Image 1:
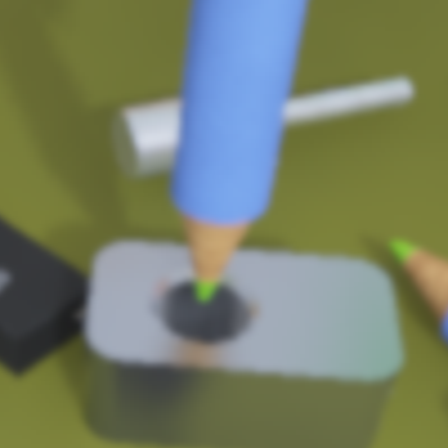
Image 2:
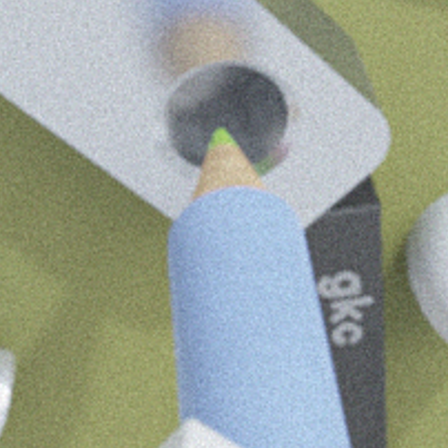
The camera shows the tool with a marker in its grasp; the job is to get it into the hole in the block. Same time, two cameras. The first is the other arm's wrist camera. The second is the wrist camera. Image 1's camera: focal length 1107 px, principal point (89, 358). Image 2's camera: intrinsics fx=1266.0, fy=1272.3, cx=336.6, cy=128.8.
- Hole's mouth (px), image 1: (204, 304)
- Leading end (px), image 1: (203, 298)
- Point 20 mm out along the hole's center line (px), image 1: (217, 216)
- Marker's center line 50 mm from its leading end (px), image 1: (241, 44)
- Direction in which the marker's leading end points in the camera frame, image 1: [-0.04, 0.71, 0.71]
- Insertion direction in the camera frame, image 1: [-0.03, 0.69, 0.72]
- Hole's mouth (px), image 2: (227, 125)
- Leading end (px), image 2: (220, 134)
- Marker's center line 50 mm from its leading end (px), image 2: (259, 410)
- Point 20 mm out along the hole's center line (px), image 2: (245, 215)
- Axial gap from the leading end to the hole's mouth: 0.2 mm
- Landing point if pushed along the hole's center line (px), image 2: (220, 133)
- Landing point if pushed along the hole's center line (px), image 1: (203, 298)
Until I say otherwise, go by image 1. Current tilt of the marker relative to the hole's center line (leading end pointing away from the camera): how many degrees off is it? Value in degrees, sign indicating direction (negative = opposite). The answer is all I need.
-1.4
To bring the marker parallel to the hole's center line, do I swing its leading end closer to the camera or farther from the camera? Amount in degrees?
Farther, 1.4°
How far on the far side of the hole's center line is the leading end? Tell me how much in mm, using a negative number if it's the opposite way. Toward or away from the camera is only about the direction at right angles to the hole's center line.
1.6
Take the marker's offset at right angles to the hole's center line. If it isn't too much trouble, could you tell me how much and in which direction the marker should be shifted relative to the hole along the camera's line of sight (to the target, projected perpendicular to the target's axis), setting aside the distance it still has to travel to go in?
1.6 mm toward the camera
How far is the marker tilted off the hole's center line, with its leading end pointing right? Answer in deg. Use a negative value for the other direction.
-0.3
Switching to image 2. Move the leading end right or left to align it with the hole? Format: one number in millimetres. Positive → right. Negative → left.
1.2
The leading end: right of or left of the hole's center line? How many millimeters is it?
Left, 1.2 mm
